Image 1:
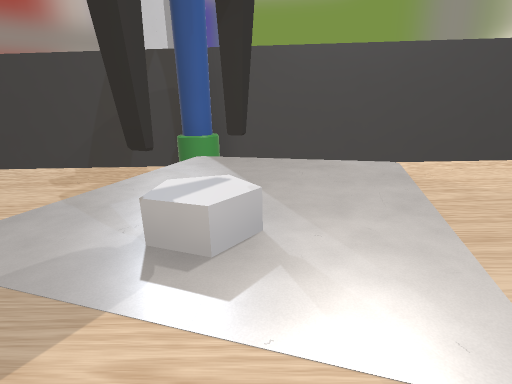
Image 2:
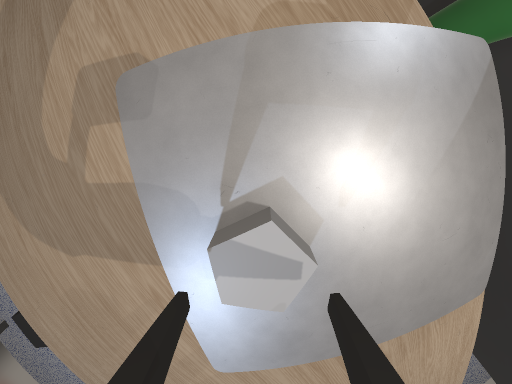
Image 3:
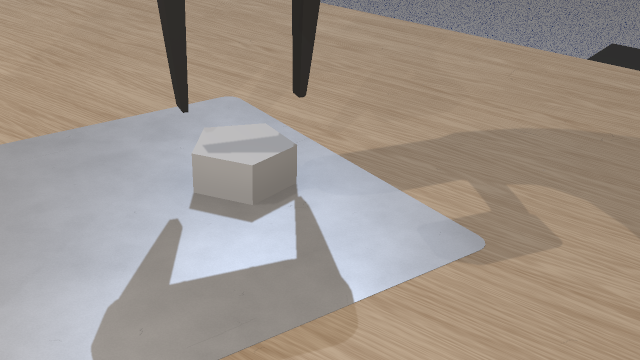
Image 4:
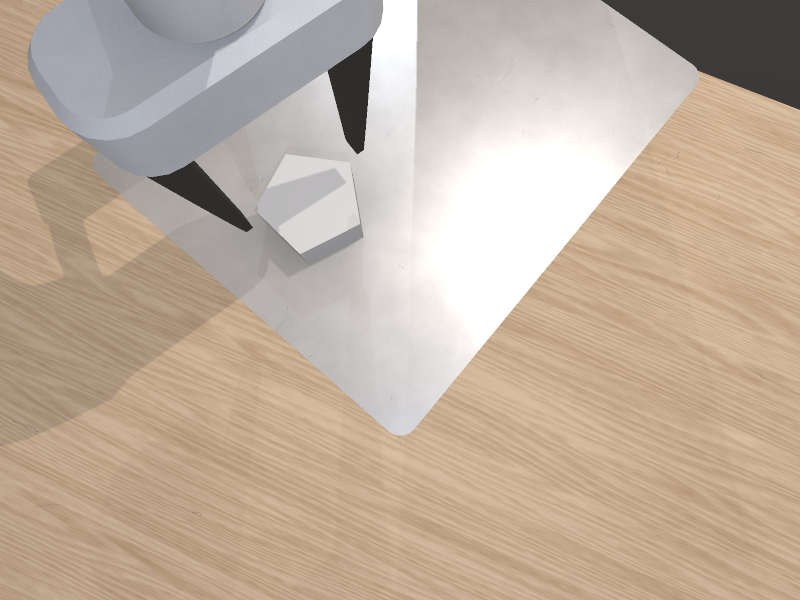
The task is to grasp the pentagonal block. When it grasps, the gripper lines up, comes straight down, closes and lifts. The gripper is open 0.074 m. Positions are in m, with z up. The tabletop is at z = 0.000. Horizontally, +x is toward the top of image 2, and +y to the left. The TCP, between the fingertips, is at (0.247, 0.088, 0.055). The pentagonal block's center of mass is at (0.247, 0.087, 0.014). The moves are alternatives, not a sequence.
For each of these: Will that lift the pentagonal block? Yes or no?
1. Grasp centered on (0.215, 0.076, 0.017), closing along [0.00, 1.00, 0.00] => No
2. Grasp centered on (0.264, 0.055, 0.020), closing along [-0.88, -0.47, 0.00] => No
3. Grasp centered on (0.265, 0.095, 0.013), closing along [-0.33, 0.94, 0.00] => Yes
